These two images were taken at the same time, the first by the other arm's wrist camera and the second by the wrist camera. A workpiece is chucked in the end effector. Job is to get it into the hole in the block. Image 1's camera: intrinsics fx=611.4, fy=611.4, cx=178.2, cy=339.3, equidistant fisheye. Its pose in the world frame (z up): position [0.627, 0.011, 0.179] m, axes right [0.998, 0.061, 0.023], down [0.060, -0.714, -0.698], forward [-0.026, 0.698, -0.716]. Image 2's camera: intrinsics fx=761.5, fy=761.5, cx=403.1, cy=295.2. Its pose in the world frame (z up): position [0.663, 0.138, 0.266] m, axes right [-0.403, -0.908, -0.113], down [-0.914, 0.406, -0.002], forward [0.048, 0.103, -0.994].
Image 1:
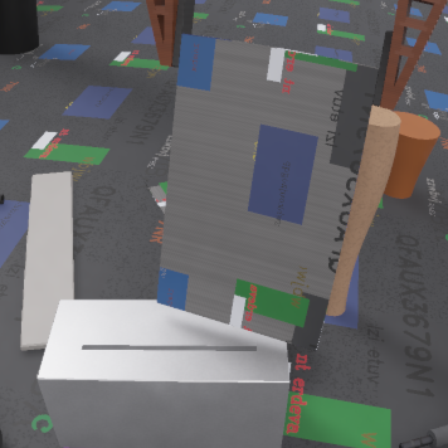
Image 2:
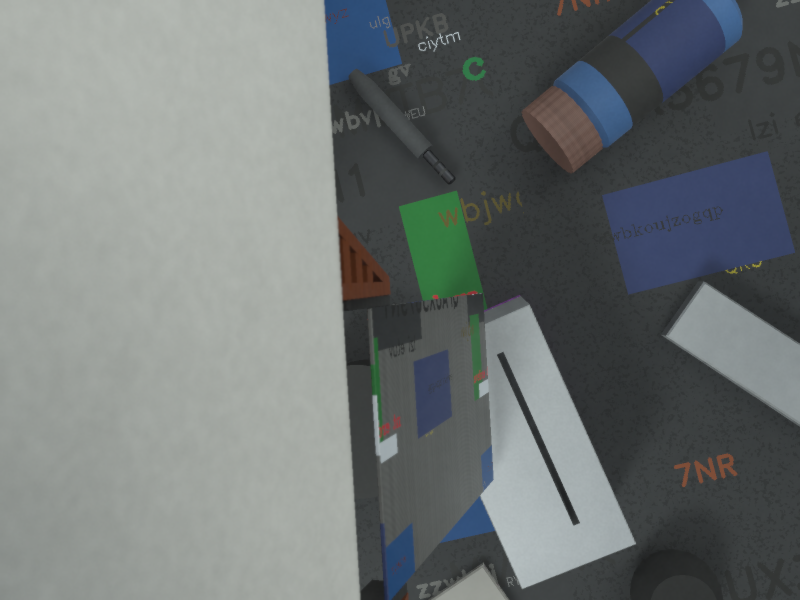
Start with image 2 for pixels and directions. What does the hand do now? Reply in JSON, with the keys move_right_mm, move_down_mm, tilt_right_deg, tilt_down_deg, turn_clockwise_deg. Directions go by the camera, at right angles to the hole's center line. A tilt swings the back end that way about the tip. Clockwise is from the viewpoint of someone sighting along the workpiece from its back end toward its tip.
{"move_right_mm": 15.1, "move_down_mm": 15.8, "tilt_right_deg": 15, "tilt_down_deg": 2, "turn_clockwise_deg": -20}
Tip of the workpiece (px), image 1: (234, 326)
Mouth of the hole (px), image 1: (168, 347)
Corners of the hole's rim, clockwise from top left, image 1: (83, 344), (255, 346), (256, 351), (82, 349)
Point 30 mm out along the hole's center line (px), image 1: (161, 273)
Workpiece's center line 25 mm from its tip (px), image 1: (246, 254)
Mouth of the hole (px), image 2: (538, 439)
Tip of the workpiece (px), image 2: (487, 386)
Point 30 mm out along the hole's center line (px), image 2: (549, 469)
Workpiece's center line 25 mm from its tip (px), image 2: (464, 400)
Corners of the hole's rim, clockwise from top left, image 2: (497, 355), (503, 352), (579, 522), (573, 525)
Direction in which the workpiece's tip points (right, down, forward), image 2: [0.34, -0.03, 0.94]
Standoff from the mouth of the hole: 2.6 mm
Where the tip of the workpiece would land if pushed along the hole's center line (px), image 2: (486, 384)
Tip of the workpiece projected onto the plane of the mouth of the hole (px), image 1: (234, 331)
